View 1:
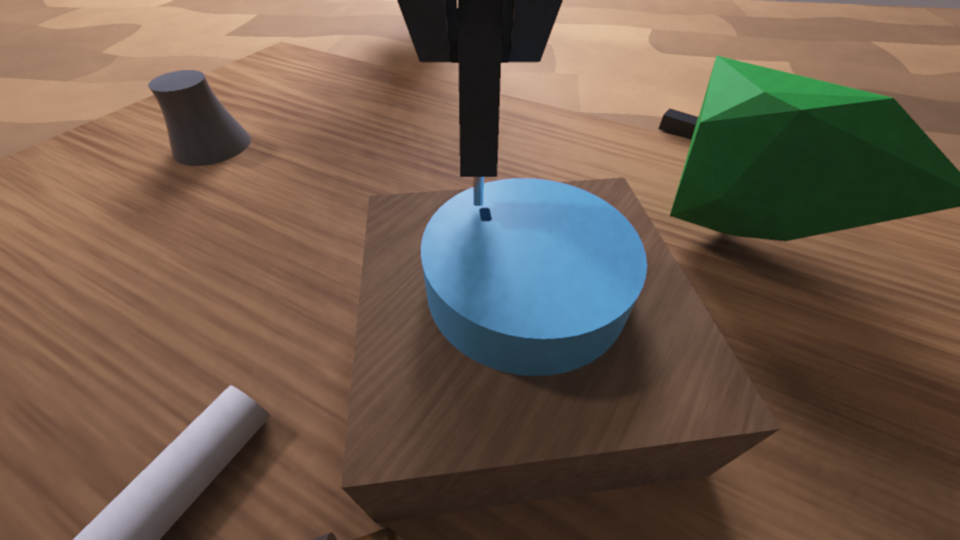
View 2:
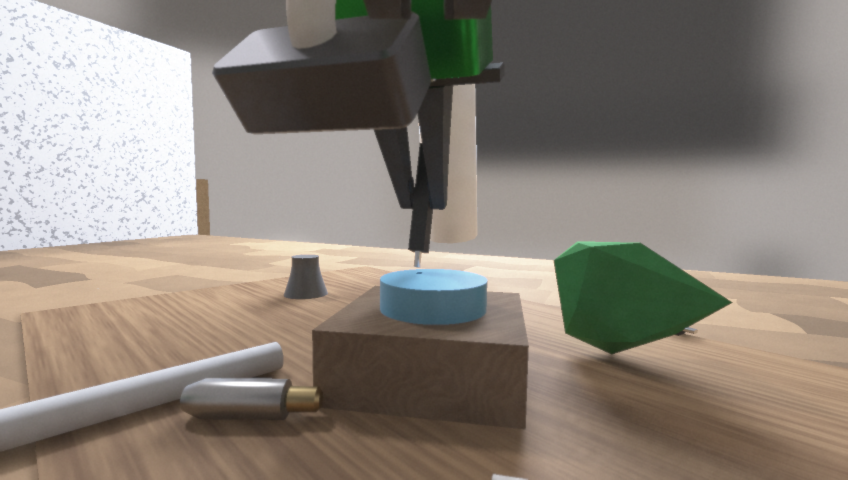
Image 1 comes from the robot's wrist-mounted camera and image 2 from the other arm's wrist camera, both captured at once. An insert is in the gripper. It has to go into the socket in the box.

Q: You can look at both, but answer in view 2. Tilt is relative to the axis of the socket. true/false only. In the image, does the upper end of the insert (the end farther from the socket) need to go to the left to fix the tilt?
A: true
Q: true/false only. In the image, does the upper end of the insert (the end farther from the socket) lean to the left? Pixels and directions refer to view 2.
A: false
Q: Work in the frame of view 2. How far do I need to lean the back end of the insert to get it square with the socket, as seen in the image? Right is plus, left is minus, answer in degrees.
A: -5.4°
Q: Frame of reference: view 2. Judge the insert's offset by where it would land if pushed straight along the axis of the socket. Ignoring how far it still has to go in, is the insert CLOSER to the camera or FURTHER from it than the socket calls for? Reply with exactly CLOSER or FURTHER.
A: FURTHER
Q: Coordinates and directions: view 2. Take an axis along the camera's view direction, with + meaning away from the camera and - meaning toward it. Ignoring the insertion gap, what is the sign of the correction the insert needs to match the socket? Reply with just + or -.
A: -
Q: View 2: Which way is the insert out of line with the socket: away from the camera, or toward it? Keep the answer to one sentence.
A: It is out of line away from the camera.
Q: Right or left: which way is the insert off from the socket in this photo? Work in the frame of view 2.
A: It's off to the left.
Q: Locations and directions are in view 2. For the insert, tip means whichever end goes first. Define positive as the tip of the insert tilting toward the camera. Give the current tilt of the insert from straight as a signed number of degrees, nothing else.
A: 15.2
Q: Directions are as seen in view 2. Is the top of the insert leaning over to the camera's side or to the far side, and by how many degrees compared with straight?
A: To the far side, 15.2 degrees.
